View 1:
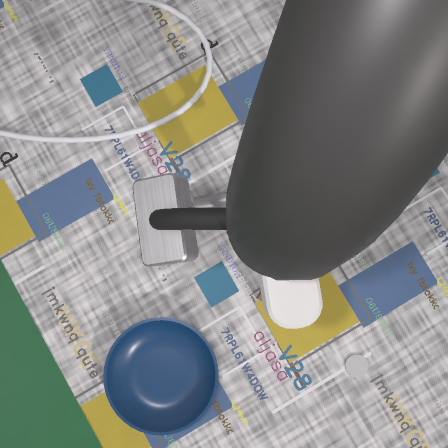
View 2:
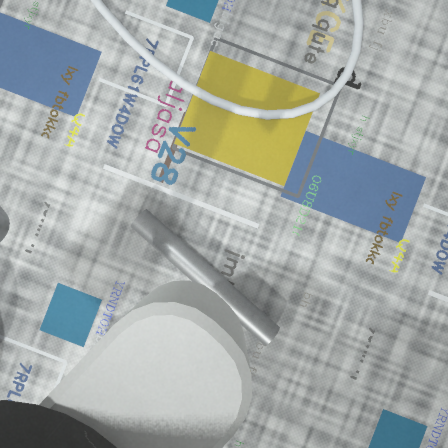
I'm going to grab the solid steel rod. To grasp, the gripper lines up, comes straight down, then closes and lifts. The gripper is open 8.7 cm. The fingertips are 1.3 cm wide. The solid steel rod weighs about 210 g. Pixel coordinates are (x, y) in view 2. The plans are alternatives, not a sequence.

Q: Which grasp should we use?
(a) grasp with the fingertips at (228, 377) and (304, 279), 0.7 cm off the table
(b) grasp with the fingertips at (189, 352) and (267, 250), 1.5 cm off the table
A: (a)

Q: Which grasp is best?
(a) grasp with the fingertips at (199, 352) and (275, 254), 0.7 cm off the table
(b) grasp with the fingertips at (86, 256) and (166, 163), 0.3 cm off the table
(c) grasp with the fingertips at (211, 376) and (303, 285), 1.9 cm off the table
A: (a)

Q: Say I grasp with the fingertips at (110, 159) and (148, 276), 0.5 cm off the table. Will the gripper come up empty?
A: Yes
